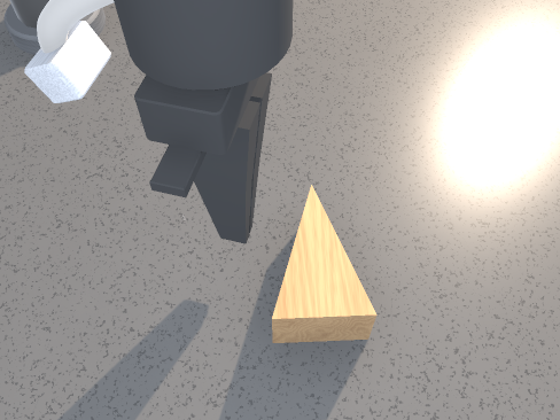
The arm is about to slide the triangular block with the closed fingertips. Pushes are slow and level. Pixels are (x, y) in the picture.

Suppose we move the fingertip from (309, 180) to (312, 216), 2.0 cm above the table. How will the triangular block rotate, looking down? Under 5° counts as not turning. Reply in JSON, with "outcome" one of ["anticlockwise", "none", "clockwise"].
{"outcome": "none"}
